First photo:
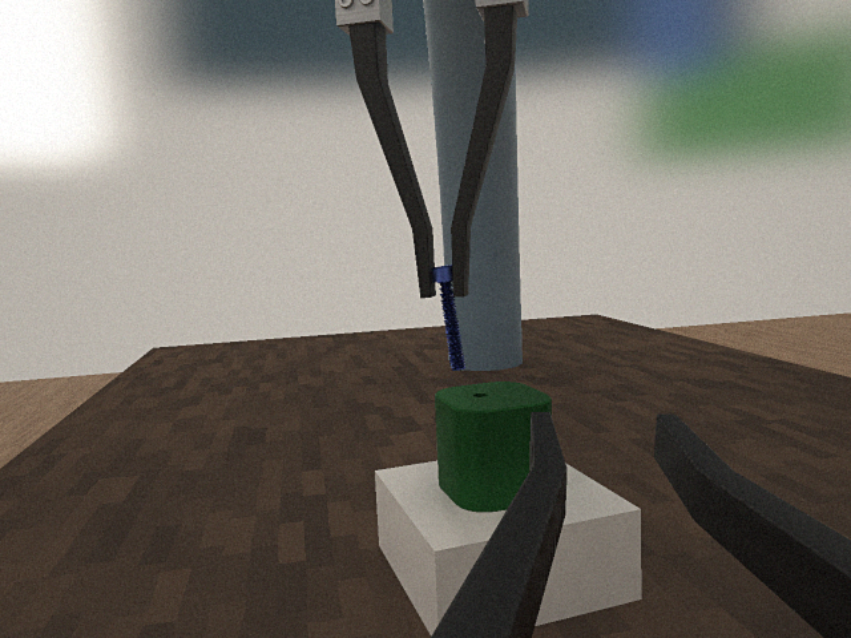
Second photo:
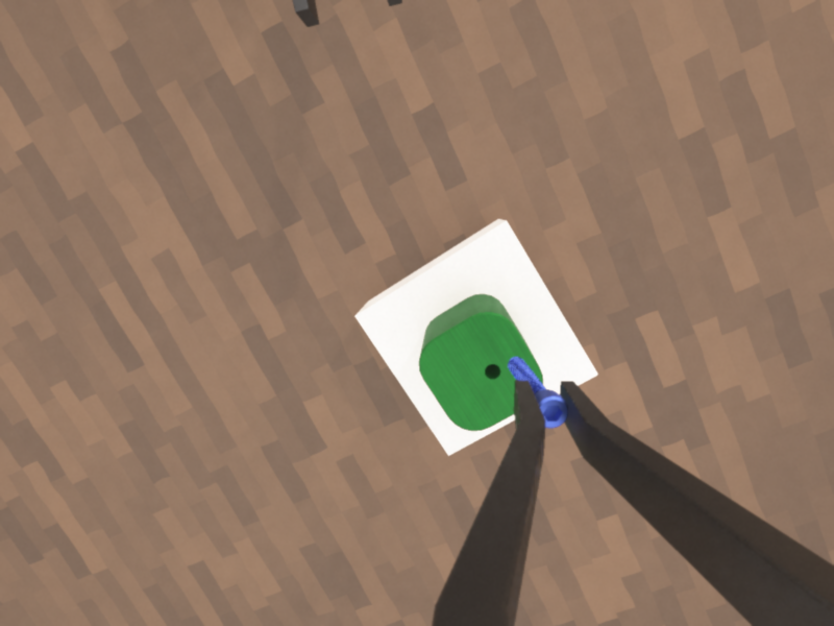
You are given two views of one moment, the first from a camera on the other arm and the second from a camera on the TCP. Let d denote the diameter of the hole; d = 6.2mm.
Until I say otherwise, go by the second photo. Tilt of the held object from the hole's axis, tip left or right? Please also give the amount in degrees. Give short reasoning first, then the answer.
Tip at [515, 364]
30 mm back along its center line: [540, 397]
If it were straight, that would be at [529, 397]
The difference has a component of 11.1 px right
At about 3.46 px/mm, that's 11.1 / 3.46 = 3.2 mm
Its rear end leans asin(3.2 / 30) = 6° that way, so its tip points left
Final answer: 6 deg left
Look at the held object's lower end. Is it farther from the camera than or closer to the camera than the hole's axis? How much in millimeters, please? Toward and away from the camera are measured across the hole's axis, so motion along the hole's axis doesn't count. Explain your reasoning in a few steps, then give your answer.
The second photo: tip at [515, 364], hole at [492, 371]
The first photo: tip at [458, 369], hole at [480, 395]
Let g be the gap along the axis, d the offset away from the second photo's camera, and s the offset to the right in the second photo
s ≈ 8.9 mm
In the second photo it looks -0.8 mm out along the axis: 0.34 g + 0.94 d - 0.07 s = -0.8
In the first photo it looks 10.5 mm out along the axis: 0.97 g + 0.24 d - 0.04 s = 10.5
Solving: g = 12.3 mm, d = -4.7 mm
Final answer: 4.7 mm closer
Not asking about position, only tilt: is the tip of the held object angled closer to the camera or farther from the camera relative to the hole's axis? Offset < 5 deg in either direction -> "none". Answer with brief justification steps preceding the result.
If it were straight, the held object would be seen about 20° from end-on
It's seen about 23° from end-on
Its rear end leans 23 - 20 = 3° farther from the camera, so its tip points closer to the camera
Final answer: none
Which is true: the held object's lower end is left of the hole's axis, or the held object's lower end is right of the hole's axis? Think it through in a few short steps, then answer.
Tip at [515, 364], hole at [492, 371]
Gap along the axis ≈ 12.4 mm
Pushed straight in, it lands at [511, 353]
Its miss has a component of 23.4 px right
Scale that way ≈ 2.64 px/mm
Offset = 23.4 / 2.64 = 8.9 mm
Final answer: right
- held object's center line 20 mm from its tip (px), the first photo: [450, 319]
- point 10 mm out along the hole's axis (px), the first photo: [479, 371]
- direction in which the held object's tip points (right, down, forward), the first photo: [0.16, 0.98, 0.10]
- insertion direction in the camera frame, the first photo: [0.05, 0.99, 0.13]
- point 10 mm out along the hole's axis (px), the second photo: [494, 380]
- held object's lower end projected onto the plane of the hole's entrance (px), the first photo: [459, 399]
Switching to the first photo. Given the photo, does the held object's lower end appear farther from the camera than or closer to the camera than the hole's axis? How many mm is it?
5.9 mm closer
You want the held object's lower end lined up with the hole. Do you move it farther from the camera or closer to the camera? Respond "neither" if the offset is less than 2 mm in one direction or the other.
farther
